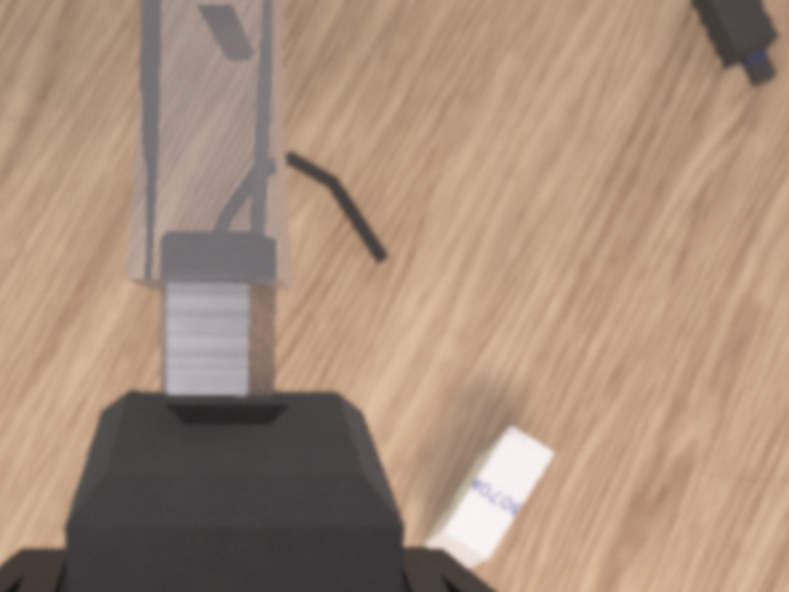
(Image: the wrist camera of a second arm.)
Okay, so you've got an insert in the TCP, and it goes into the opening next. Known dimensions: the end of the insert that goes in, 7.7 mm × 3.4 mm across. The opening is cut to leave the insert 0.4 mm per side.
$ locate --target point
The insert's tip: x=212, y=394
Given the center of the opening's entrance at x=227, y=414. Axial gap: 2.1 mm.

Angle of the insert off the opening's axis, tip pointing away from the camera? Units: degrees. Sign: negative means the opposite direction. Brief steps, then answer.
If it were straight, the insert would be seen about 73° from end-on
It's seen about 90° from end-on
Its back end leans 90 - 73 = 17° farther from the camera, so its tip points closer to the camera
Answer: -17
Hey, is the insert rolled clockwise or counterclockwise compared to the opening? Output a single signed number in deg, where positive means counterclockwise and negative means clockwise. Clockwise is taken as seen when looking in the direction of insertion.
-10
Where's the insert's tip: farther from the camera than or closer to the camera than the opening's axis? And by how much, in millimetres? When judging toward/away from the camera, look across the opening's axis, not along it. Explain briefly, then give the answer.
Tip at x=212, y=394, opening at x=227, y=414
Gap along the axis ≈ 2.1 mm
Pushed straight in, it lands at x=212, y=425
Its miss has a component of 11.4 px closer to the camera
Scale that way ≈ 4.94 px/mm
Offset = 11.4 / 4.94 = 2.3 mm
Answer: closer, 2.3 mm
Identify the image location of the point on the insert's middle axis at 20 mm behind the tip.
x=213, y=61
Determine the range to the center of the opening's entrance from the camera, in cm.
7.1 cm
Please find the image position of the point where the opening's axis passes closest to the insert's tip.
x=227, y=384
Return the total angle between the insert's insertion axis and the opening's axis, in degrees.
17°
